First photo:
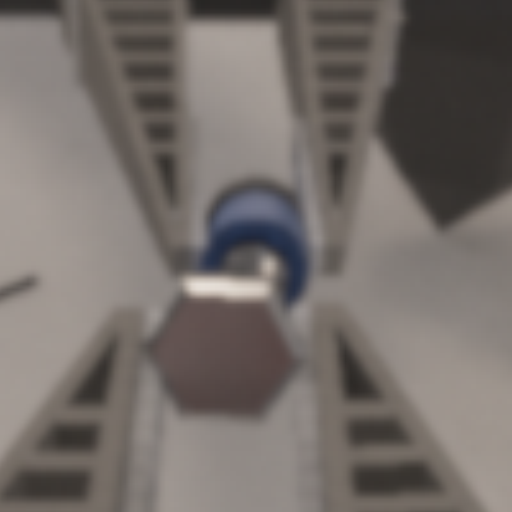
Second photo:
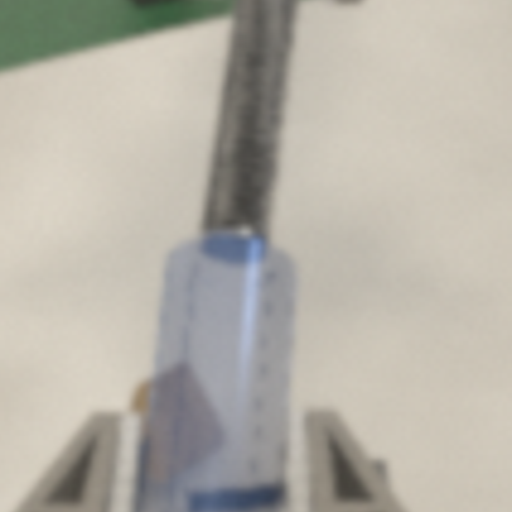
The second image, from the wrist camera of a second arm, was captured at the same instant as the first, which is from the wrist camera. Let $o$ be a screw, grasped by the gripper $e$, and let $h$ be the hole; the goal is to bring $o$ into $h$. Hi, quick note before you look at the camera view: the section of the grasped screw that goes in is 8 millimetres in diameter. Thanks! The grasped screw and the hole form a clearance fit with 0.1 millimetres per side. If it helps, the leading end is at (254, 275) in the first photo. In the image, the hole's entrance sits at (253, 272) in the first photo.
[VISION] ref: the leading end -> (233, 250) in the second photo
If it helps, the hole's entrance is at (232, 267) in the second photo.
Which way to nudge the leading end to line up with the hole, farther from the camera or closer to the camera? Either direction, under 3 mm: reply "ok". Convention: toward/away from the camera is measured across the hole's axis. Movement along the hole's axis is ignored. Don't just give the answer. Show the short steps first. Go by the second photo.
Leading end at (233, 250), hole at (232, 267)
Gap along the axis ≈ 2.1 mm
Pushed straight in, it lands at (231, 267)
Its miss has a component of 0.4 px farther from the camera
Scale that way ≈ 4.24 px/mm
Offset = 0.4 / 4.24 = 0.1 mm
Answer: ok
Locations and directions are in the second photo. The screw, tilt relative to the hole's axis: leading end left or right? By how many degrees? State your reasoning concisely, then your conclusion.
Leading end at (233, 250)
30 mm back along its center line: (263, 30)
If it were straight, that would be at (253, 32)
The difference has a component of 9.6 px right
At about 8.36 px/mm, that's 9.6 / 8.36 = 1.1 mm
Its tail end leans asin(1.1 / 30) = 2° that way, so its leading end points left
Answer: 2° left
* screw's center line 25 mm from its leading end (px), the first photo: (241, 307)
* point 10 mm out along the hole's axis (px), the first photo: (252, 285)
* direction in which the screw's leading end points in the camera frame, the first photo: [0.03, -0.03, 1.00]
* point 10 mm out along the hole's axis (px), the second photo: (239, 187)
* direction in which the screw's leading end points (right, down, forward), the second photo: [-0.11, 0.89, -0.45]
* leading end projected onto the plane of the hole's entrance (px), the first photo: (254, 272)
